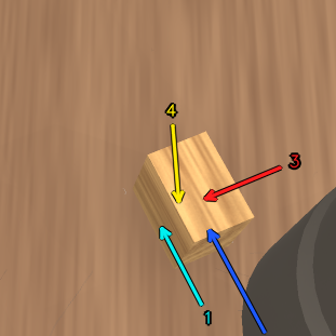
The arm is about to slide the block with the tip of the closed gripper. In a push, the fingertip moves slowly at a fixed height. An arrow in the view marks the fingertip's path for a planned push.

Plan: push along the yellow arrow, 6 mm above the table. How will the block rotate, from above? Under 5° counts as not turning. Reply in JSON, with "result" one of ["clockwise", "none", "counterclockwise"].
{"result": "none"}
